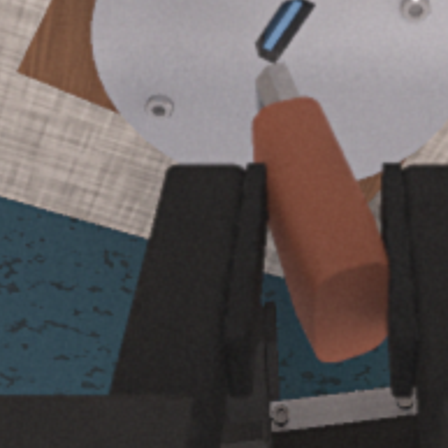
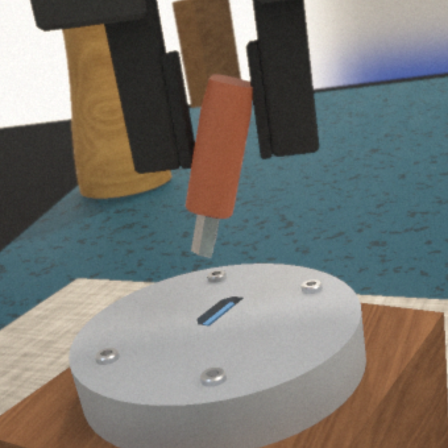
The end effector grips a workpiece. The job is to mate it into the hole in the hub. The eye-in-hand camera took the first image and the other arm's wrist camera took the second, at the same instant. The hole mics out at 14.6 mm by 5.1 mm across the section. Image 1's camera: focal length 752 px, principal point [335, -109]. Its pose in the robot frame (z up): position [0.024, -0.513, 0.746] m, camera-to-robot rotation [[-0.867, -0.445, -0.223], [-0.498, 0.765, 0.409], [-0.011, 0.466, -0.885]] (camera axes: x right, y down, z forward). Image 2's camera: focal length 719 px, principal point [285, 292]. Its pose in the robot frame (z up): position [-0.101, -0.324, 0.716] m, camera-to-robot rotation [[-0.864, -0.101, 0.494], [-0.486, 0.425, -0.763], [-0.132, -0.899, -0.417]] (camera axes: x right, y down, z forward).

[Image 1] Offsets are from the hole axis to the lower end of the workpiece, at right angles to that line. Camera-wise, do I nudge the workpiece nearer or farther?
nearer

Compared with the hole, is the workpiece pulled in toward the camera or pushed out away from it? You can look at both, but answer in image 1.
Pushed out

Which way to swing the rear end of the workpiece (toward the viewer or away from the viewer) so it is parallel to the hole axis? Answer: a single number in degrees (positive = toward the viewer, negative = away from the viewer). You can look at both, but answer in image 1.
-6

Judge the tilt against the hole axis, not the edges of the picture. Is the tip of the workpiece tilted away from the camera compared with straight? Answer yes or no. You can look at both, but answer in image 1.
yes

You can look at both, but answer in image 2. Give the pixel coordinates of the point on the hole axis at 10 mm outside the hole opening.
[210, 270]

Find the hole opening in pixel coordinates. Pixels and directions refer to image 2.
[218, 310]

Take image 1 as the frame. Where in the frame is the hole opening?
[281, 29]

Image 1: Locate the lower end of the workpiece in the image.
[271, 102]

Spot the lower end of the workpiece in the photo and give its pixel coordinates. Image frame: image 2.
[203, 245]

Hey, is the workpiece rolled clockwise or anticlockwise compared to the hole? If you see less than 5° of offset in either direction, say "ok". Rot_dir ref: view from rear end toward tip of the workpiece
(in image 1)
Anticlockwise

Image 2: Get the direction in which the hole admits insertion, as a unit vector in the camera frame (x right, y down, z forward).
[0.13, 0.90, 0.42]

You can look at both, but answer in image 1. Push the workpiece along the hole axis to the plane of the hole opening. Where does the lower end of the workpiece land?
[279, 32]

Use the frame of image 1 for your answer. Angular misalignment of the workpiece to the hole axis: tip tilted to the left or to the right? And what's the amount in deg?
Left, 19°

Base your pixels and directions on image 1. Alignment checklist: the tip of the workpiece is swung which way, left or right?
left

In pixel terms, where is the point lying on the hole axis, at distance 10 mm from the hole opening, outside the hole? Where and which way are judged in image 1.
[277, 69]

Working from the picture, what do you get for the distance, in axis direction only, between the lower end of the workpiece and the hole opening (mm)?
16 mm

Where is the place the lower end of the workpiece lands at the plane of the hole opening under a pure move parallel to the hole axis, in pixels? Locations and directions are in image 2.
[216, 311]

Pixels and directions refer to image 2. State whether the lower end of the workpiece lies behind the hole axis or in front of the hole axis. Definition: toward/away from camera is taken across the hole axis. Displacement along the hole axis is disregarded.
In front
